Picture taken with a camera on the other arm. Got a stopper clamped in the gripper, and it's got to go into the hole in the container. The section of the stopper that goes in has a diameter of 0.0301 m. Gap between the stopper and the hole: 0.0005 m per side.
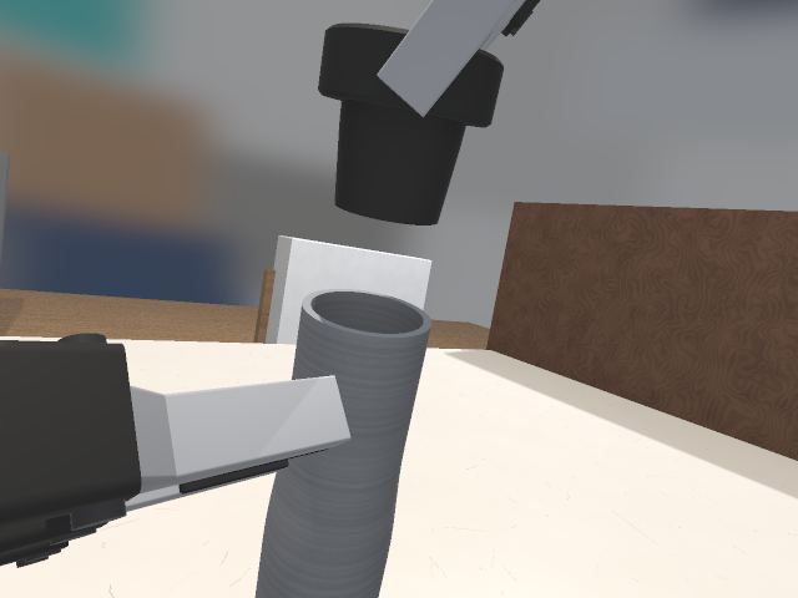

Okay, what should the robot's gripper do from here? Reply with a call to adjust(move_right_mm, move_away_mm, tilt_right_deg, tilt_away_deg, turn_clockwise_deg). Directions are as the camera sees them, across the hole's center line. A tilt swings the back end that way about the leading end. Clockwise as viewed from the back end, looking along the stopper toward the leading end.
adjust(-0.3, -0.2, 0, 1, 0)
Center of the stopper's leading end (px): (386, 212)
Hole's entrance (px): (367, 310)
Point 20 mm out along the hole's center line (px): (380, 239)
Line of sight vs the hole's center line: 70.6°
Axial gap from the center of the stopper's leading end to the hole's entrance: 27.2 mm
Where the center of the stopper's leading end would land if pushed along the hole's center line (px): (368, 310)
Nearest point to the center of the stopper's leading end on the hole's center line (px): (385, 212)
